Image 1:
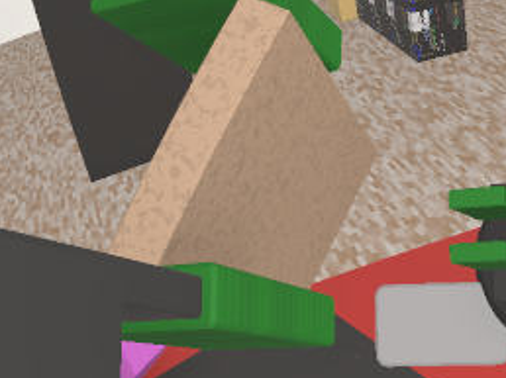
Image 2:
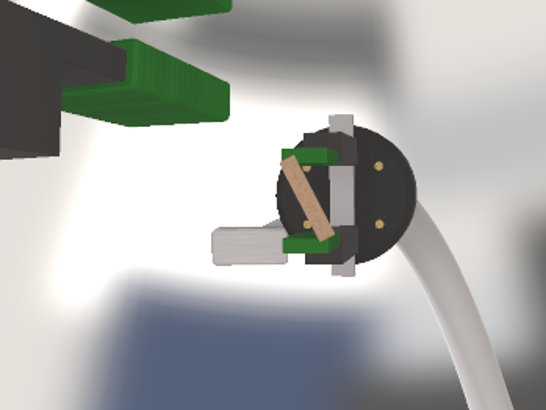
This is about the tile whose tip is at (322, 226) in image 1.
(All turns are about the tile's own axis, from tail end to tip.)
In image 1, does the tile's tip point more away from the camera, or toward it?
away
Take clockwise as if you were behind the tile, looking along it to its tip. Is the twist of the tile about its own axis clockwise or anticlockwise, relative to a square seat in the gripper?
clockwise
